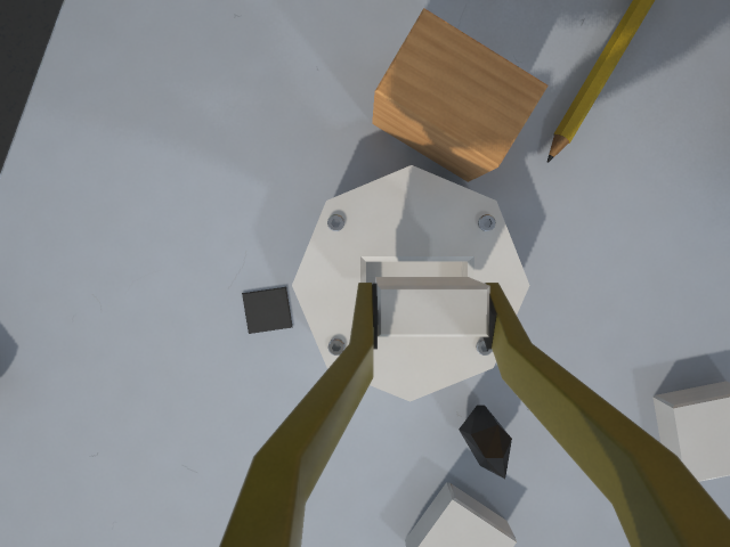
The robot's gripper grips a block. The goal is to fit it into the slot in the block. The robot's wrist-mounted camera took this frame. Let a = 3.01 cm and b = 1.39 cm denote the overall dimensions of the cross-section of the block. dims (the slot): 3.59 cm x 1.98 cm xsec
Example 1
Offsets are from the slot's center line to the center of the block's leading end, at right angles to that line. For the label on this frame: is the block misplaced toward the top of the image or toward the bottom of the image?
Bottom
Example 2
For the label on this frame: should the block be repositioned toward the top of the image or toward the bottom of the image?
Top
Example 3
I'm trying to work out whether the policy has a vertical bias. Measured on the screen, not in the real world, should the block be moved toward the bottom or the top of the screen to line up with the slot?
Top
